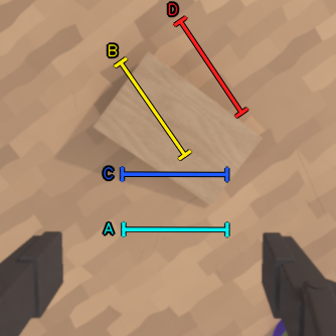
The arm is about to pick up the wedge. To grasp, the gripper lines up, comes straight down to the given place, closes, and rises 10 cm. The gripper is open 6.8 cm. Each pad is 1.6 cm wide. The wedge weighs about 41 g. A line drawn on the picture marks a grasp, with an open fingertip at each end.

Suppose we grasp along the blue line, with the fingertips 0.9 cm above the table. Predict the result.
It slips out of the fingers as they lift.
